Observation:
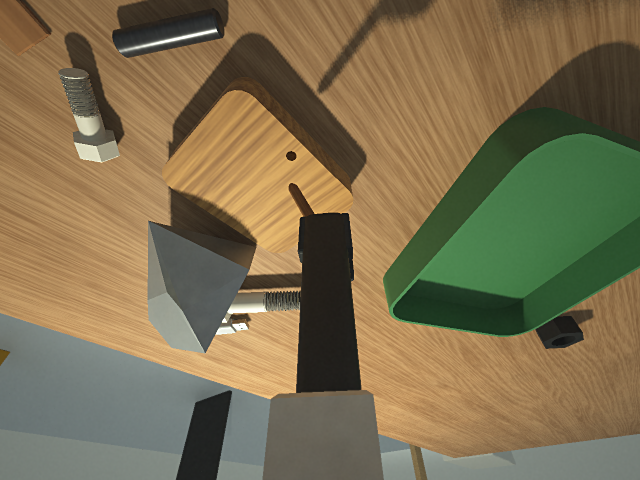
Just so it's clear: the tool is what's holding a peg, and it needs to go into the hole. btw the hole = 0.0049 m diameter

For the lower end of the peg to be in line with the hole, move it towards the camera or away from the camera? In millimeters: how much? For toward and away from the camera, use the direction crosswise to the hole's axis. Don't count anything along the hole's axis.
Towards, 6.1 mm
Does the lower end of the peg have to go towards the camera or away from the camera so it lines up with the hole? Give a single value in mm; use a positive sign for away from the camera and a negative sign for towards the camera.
-6.1
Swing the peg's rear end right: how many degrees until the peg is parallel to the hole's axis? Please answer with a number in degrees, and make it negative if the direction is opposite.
-19
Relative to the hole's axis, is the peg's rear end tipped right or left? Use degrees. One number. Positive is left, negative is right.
-19
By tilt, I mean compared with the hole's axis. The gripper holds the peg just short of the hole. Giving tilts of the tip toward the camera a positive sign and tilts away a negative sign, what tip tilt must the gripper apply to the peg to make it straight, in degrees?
+6°
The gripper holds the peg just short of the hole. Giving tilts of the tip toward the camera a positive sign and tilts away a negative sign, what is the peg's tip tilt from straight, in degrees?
-6°
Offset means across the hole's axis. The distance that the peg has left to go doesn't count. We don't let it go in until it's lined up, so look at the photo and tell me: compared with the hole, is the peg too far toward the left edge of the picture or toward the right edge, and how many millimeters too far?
Toward the right edge, 1.2 mm
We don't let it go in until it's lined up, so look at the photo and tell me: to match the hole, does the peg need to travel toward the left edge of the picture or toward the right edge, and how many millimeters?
Toward the left edge, 1.2 mm
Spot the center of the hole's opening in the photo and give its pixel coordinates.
(291, 156)
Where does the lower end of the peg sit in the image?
(291, 185)
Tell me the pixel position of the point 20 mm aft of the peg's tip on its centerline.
(306, 210)
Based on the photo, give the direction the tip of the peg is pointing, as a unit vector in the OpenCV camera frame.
[-0.36, -0.63, 0.69]
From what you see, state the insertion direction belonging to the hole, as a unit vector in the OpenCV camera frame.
[-0.02, -0.71, 0.70]
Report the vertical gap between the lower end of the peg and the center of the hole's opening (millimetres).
14.5 mm
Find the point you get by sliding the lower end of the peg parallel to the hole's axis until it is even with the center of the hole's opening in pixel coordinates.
(292, 167)
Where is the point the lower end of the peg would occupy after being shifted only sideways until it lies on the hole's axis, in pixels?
(289, 173)
